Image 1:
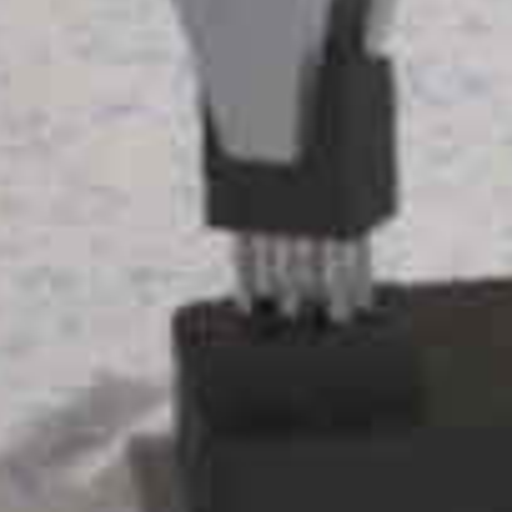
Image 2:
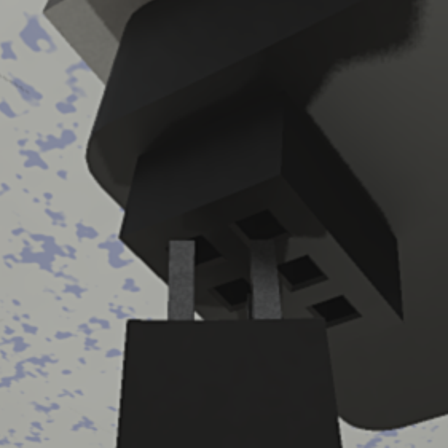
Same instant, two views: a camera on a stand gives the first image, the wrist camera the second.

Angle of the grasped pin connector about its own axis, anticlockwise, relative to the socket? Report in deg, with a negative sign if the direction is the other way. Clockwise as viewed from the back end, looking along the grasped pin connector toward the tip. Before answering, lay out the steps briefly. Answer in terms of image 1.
Across its tip, its midline runs from [251, 301] to [359, 311]
Matched to the socket, that would run from [245, 311] to [364, 301]
So it's rolled about 34° clockwise
Answer: -34
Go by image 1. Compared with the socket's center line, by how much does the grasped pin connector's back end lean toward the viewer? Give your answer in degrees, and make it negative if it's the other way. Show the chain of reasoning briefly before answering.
If it were straight, the grasped pin connector would be seen about 67° from end-on
It's seen about 74° from end-on
Its back end leans 74 - 67 = 7° away from the viewer, so its tip points toward the viewer
Answer: -7
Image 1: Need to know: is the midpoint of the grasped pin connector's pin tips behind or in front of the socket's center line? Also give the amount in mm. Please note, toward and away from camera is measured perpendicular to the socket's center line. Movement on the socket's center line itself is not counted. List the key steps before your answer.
Image 1: tip at [305, 306], socket at [320, 311]
Image 2: tip at [220, 300], socket at [267, 285]
Let g be the gap along the axis, d the offset away from image 1's camera, and s the offset to the right in image 1
s ≈ -2.3 mm
In image 1 it looks 0.8 mm out along the axis: 0.92 g + 0.4 d = 0.8
In image 2 it looks -4.9 mm across the axis (right is positive): 0.9 d + 0.43 s = -4.9
Solving: g = 2.8 mm, d = -4.3 mm
Answer: in front, 4.3 mm
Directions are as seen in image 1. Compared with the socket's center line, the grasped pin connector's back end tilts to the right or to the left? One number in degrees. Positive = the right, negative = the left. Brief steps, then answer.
Tip at [305, 306]
20 mm back along its center line: [300, 178]
If it were straight, that would be at [303, 184]
The difference has a component of 2.3 px to the left
At about 6.57 px/mm, that's 2.3 / 6.57 = 0.4 mm
Its back end leans asin(0.4 / 20) = 1° that way, so its tip points to the right
Answer: -1
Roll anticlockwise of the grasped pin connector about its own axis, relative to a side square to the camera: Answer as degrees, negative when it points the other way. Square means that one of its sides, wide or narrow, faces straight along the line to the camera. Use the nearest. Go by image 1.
-26
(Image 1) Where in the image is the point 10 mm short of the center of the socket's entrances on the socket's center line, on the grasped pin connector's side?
[319, 251]
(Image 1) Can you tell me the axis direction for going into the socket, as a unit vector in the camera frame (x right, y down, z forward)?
[0.01, 0.97, 0.24]
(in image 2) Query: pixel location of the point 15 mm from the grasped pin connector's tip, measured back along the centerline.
[223, 415]
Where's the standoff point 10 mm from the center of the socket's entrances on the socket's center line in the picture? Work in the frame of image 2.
[262, 359]
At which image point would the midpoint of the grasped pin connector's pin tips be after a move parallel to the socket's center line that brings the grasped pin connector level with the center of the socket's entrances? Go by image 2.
[223, 280]
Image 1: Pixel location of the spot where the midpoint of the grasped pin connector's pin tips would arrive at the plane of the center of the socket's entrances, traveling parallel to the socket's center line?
[305, 323]
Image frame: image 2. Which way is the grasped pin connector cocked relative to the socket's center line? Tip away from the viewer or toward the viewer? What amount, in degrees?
away, 4°
